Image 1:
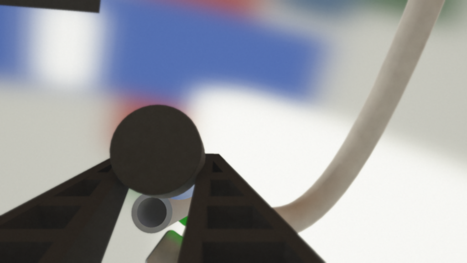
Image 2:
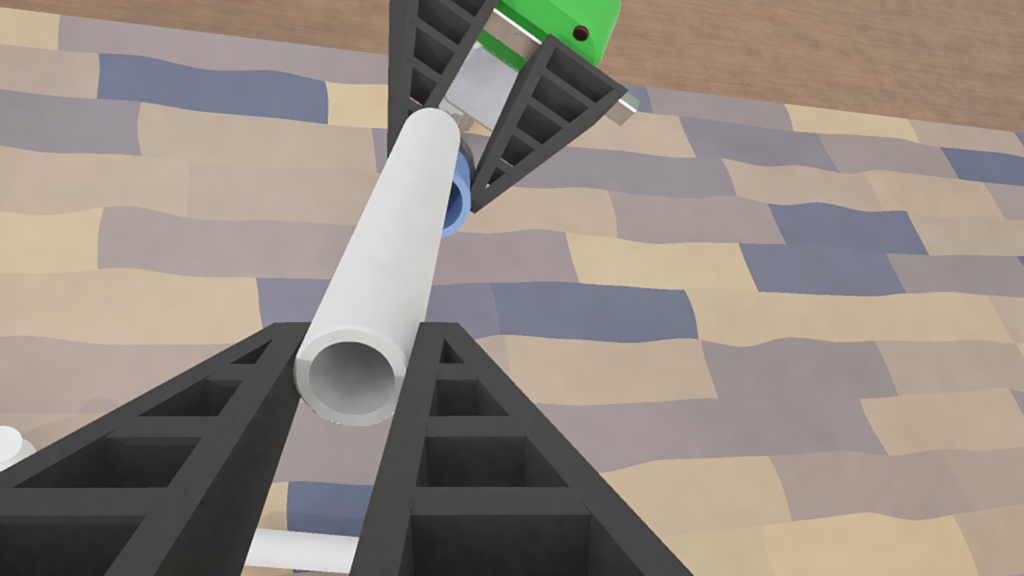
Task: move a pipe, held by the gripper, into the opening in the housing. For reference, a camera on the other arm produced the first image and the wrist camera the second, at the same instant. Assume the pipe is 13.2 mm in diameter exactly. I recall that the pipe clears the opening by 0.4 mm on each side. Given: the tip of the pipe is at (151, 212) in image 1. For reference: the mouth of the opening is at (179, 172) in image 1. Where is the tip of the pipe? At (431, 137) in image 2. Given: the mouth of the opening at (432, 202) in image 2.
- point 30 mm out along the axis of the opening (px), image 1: (189, 181)
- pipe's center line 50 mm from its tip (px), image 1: (174, 205)
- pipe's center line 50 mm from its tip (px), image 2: (407, 209)
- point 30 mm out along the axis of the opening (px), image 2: (428, 240)
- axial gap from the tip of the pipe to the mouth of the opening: 1 mm
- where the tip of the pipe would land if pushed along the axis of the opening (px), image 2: (431, 136)
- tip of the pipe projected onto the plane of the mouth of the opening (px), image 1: (151, 212)
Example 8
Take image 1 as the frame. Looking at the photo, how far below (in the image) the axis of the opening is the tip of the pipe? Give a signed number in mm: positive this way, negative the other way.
+13
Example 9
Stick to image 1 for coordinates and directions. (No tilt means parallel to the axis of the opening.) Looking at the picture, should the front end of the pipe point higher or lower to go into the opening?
higher
